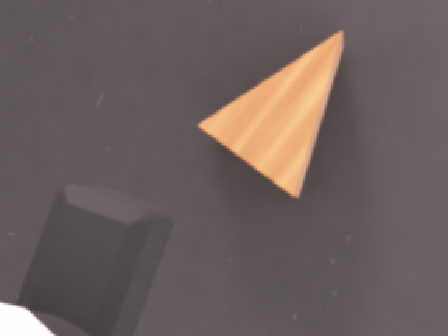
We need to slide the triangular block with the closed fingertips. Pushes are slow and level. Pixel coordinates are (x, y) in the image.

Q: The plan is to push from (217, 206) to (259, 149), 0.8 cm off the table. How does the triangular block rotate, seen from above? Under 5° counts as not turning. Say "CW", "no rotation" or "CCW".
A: no rotation
